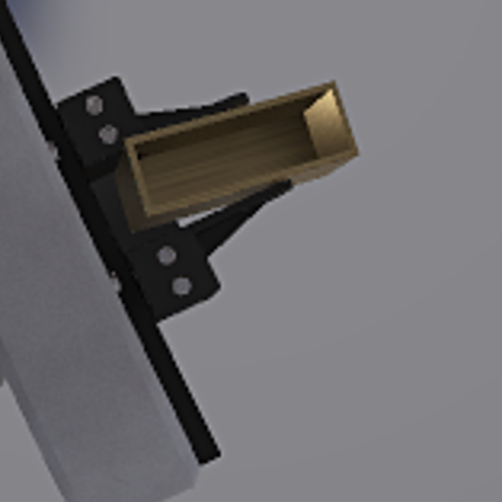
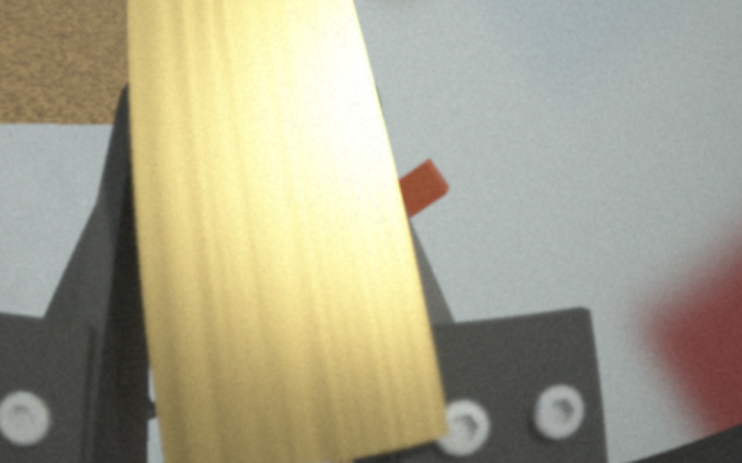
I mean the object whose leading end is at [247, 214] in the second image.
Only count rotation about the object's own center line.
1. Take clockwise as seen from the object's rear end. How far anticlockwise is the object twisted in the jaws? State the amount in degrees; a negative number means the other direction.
8
